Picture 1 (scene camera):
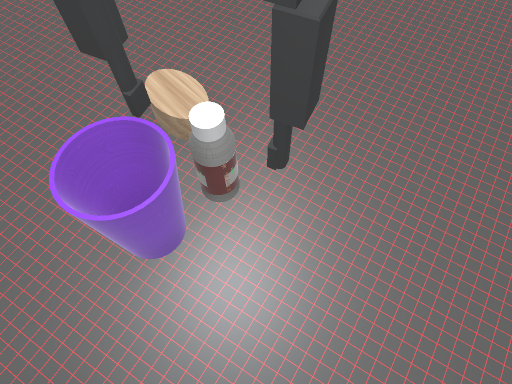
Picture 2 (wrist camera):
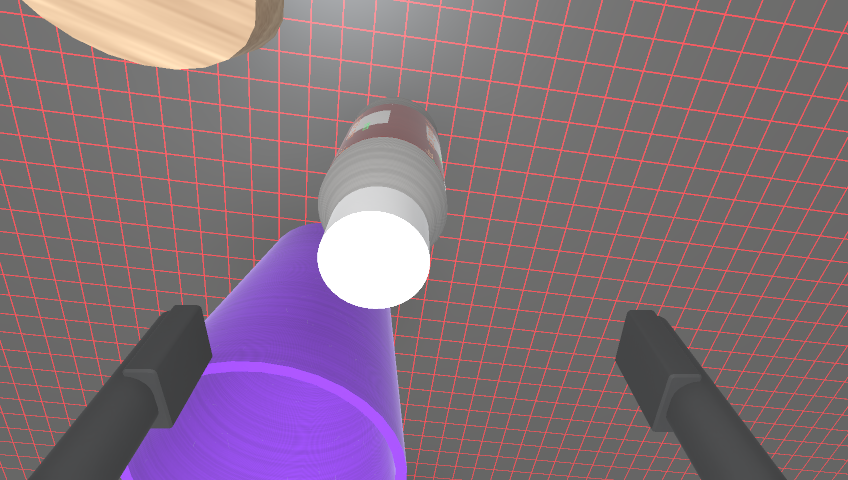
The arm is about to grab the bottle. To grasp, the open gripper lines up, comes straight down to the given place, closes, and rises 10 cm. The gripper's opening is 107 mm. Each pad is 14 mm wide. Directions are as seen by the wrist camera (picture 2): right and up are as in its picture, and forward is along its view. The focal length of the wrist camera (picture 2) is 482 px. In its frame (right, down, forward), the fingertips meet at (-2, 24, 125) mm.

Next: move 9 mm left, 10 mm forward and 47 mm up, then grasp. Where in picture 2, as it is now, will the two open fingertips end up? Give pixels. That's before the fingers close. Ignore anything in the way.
(190, 157) and (573, 163)

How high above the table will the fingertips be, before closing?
83 mm

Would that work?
No

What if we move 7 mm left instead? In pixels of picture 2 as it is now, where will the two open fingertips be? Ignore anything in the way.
(182, 331) and (594, 335)

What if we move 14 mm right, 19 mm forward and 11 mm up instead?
(282, 283) and (638, 287)

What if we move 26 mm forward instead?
(244, 316) and (587, 319)

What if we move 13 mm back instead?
(182, 342) and (642, 346)
